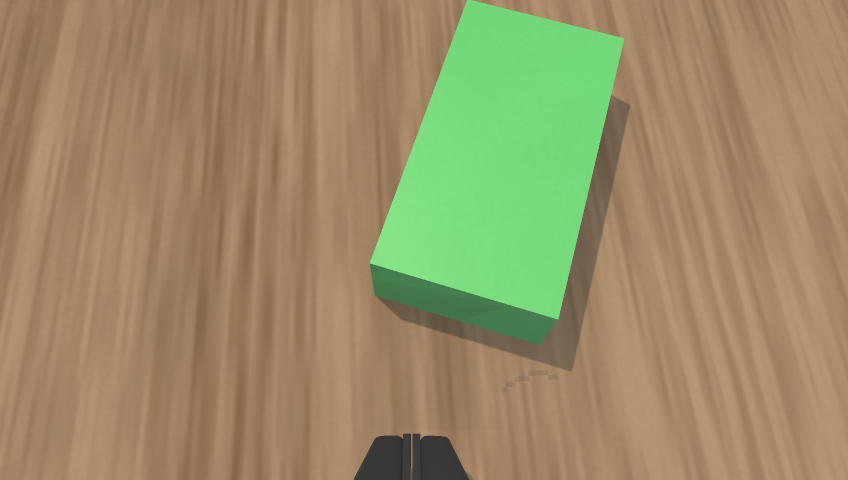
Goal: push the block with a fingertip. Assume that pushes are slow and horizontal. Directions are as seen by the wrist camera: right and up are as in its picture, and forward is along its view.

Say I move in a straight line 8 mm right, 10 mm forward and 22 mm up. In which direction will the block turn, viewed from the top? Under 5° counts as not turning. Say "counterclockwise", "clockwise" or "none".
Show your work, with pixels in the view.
The push goes from [411, 448] to [472, 258].
In the view, it goes mostly up.
The center of mass is at [501, 164]. Projected to the push's height, it's at [503, 157].
The push's line passes through the center of mass.
Pushing up, through the center of mass, slides it with almost no turn.
Answer: none
